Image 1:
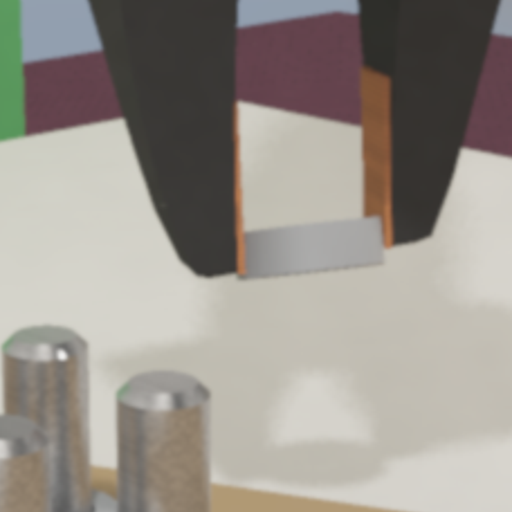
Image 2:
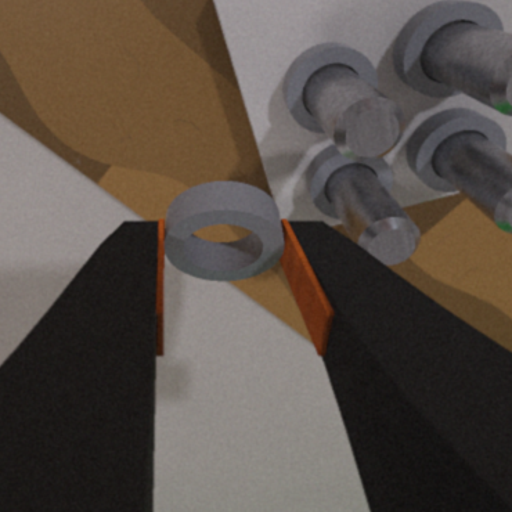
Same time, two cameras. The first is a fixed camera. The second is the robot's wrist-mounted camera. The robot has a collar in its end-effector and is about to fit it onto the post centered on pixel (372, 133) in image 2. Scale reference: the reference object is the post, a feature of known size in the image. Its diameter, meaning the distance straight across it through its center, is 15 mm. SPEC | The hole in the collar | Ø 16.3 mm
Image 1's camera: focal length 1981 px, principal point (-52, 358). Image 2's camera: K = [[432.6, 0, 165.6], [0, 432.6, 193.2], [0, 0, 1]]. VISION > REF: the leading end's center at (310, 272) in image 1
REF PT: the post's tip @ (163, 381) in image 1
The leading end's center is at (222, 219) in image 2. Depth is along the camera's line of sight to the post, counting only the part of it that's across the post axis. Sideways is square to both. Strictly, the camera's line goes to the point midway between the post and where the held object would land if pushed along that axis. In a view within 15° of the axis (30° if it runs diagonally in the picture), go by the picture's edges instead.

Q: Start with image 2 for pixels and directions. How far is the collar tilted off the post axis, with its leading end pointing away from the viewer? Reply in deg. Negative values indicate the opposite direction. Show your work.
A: Leading end at (222, 219)
10 mm back along its center line: (223, 257)
If it were straight, that would be at (224, 246)
The difference has a component of 11.5 px away from the viewer
At about 4.22 px/mm, that's 11.5 / 4.22 = 2.7 mm
Its rear end leans asin(2.7 / 10) = 16° that way, so its leading end points toward the viewer
So: -16
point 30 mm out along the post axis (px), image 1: (161, 196)
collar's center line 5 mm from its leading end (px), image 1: (307, 243)
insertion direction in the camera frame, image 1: [0.04, 0.95, 0.32]
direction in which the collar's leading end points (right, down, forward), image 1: [0.11, 0.99, 0.02]
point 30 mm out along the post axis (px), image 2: (440, 202)
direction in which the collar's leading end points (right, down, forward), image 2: [0.06, -0.73, 0.68]
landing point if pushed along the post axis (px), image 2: (220, 197)
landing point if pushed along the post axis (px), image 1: (309, 329)
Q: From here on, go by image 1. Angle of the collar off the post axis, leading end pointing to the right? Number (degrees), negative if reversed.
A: 6
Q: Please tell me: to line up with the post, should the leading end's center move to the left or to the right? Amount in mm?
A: 23.6 mm left
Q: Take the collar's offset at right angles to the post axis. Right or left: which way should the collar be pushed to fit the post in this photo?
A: It should be pushed to the left.
